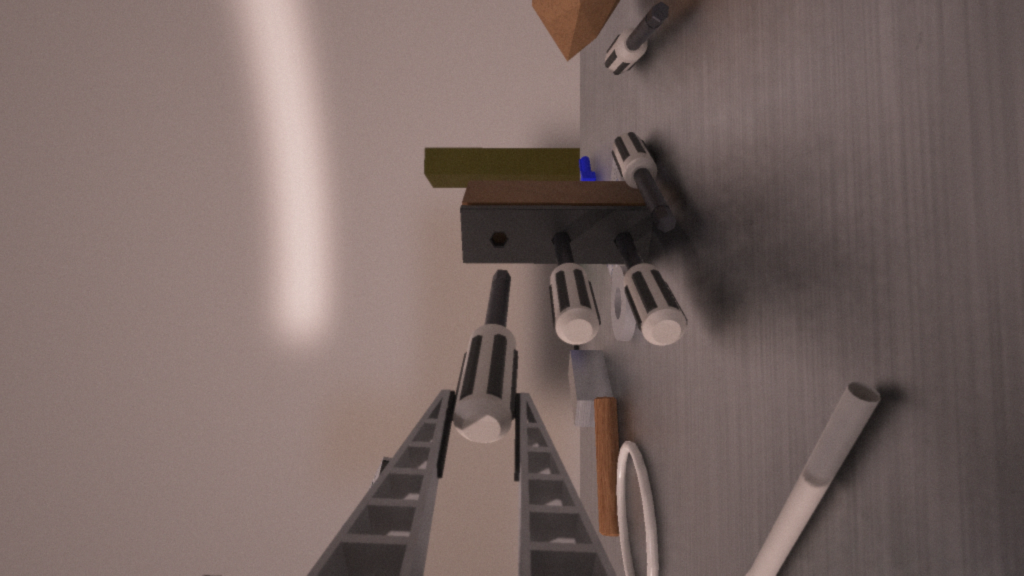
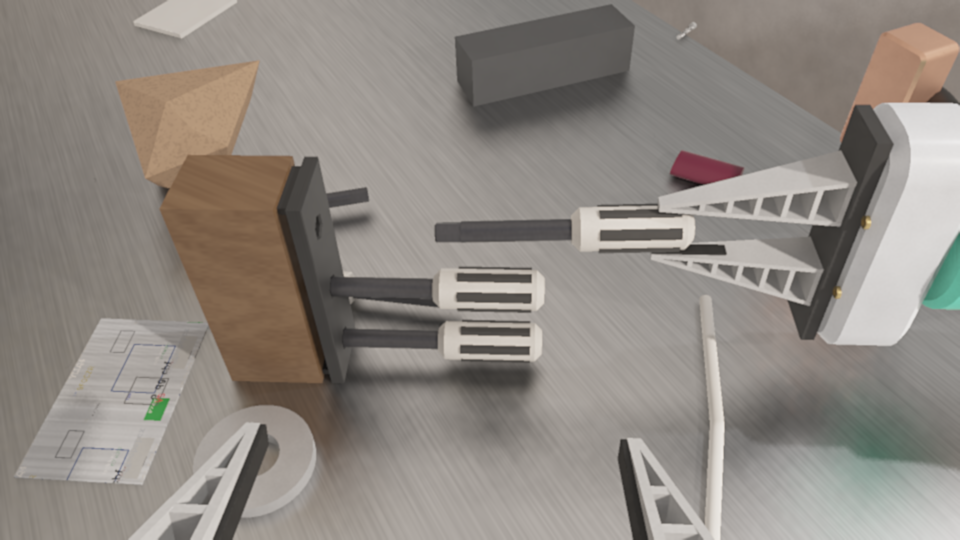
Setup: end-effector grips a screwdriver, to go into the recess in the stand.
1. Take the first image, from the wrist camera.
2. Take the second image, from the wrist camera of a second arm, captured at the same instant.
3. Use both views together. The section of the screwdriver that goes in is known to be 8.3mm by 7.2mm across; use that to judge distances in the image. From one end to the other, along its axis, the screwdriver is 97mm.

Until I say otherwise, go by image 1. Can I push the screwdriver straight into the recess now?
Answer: Not yet. Turn the screwdriver 2 deg anticlockwise, as seen from its tail end. Move the screwdriver 3 mm to the left and 1 mm further from the camera. Then push it straight in.
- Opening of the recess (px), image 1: (499, 239)
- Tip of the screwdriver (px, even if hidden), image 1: (502, 276)
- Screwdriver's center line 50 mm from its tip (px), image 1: (493, 336)
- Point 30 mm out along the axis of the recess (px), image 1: (497, 264)
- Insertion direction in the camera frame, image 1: [0.02, -0.48, 0.88]
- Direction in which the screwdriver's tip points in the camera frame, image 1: [0.05, -0.46, 0.89]
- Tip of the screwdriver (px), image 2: (435, 232)
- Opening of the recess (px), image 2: (318, 226)
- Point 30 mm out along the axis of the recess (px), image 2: (396, 228)
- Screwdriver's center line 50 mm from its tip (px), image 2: (565, 229)
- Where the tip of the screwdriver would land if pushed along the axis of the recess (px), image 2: (320, 230)
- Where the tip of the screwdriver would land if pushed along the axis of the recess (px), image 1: (504, 238)
